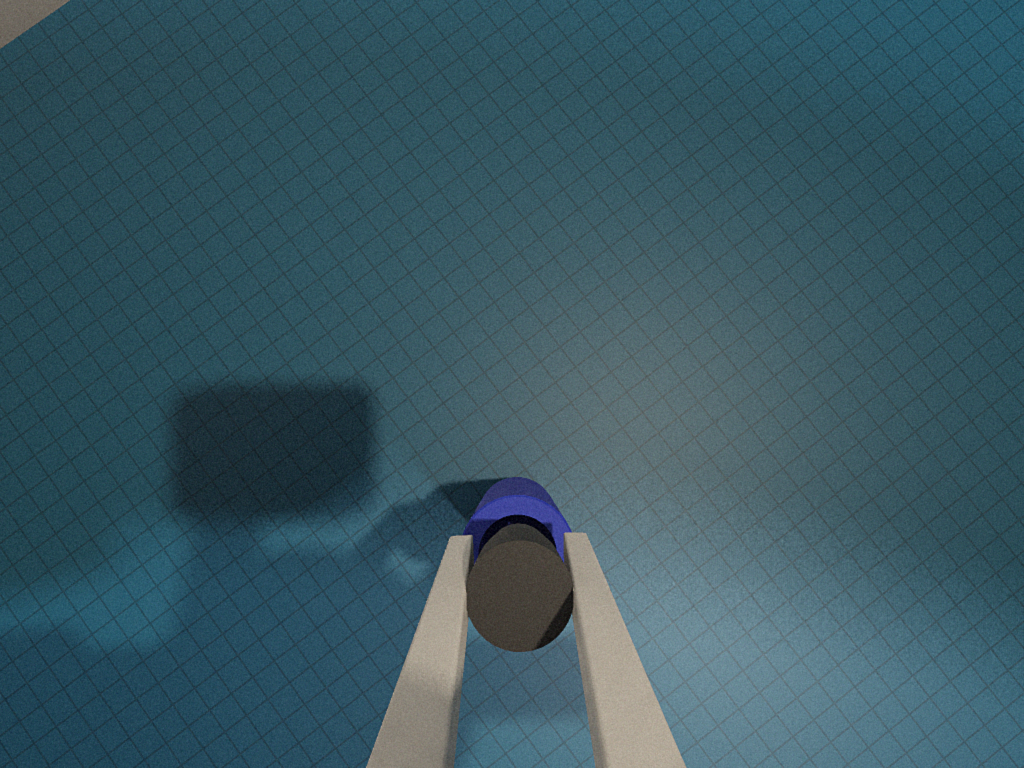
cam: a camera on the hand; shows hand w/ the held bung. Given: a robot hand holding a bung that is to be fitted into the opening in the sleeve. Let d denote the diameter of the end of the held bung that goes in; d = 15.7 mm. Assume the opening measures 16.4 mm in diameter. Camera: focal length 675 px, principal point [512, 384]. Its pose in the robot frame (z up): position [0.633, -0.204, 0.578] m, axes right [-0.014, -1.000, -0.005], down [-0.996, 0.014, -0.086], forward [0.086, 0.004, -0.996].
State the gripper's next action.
It's lined up and straight, so guide it straight in.
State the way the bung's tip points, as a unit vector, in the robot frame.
[0.00, 0.00, -1.00]
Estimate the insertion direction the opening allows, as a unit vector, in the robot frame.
[0.00, 0.00, -1.00]
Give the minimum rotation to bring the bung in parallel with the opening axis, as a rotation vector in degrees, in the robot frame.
[0, 0, 0]
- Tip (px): [518, 555]
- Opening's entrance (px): [517, 554]
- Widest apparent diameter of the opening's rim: 80 px
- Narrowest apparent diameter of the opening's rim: 78 px
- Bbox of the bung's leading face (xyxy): [487, 523, 549, 586]
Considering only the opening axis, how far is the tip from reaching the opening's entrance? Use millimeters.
Unclear when looking along the axis: about 0 to 13 mm. A side view would settle it.
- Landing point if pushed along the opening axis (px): [518, 554]
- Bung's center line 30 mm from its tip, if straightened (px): [519, 585]
